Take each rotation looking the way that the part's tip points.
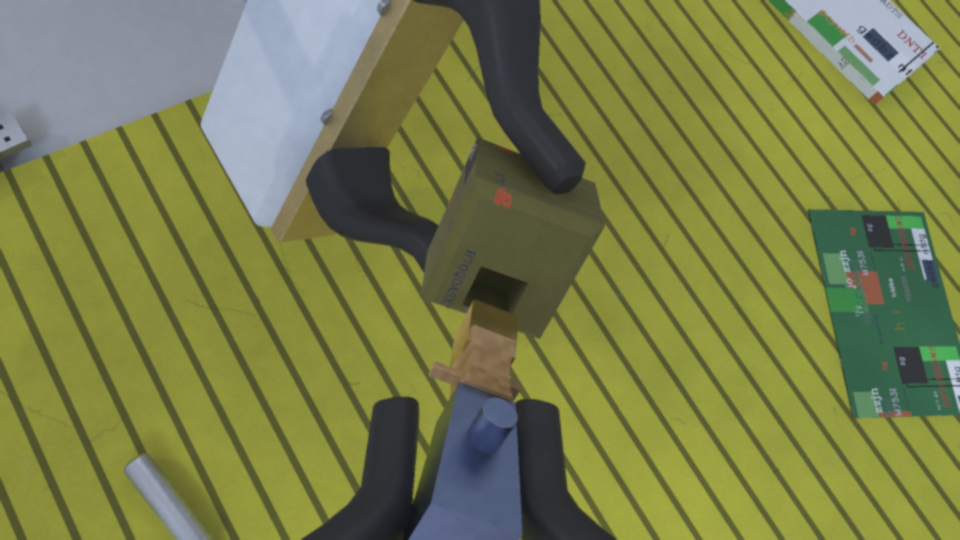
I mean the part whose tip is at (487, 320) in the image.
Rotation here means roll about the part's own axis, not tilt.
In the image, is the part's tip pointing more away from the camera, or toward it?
away

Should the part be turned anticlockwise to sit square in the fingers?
yes
